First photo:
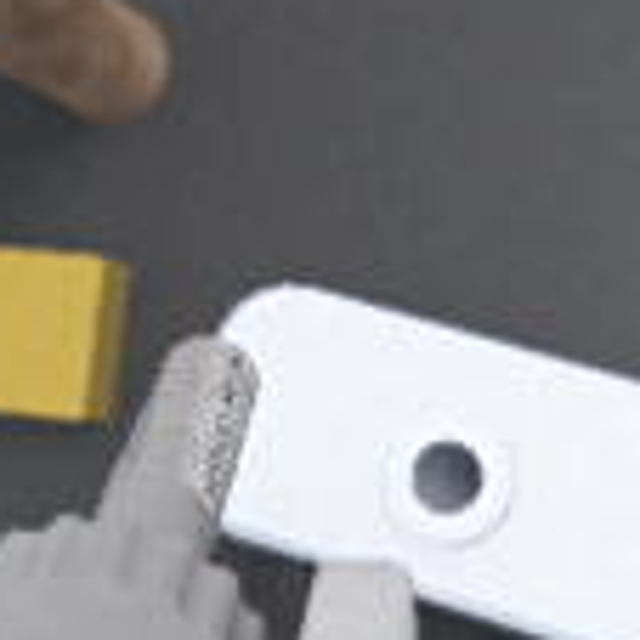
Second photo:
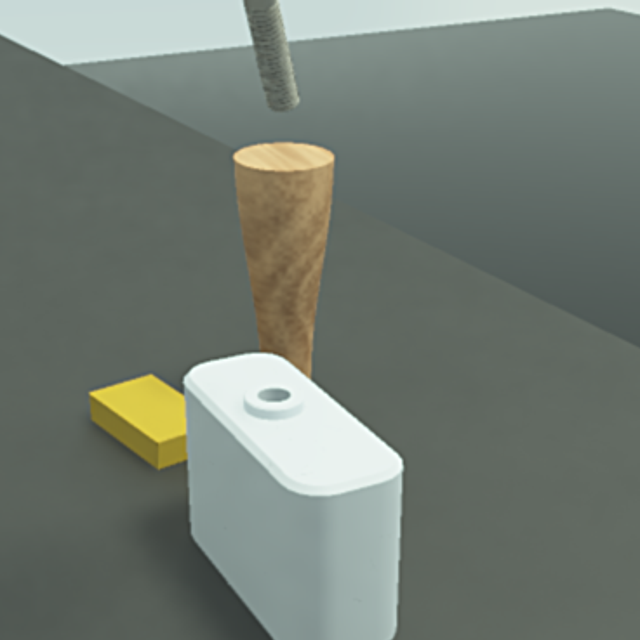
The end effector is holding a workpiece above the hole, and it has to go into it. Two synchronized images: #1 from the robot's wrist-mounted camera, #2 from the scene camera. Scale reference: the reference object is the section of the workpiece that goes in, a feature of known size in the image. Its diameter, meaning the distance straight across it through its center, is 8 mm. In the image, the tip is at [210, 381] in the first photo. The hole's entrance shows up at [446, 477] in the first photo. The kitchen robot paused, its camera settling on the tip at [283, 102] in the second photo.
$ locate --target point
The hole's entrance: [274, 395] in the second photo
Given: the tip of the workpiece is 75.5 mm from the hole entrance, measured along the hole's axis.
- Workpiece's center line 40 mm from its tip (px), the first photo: [127, 606]
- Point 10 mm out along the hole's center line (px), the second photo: [273, 360]
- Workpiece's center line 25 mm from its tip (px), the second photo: [263, 13]
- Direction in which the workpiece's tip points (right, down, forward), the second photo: [0.12, 0.57, 0.81]
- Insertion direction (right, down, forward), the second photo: [-0.02, 0.89, 0.46]
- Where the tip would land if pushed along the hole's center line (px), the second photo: [285, 390]
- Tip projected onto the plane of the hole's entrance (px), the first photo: [446, 441]
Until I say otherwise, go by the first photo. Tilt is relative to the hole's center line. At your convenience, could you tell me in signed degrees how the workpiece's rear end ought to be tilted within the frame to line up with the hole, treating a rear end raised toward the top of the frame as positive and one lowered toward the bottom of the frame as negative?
+25°
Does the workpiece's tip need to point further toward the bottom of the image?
Yes
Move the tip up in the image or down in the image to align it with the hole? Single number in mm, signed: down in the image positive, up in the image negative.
+4.2
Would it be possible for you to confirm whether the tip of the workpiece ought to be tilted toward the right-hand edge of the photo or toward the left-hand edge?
It ought to be tilted toward the right-hand edge.
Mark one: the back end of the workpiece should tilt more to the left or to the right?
left
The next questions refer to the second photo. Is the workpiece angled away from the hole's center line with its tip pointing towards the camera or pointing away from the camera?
Away
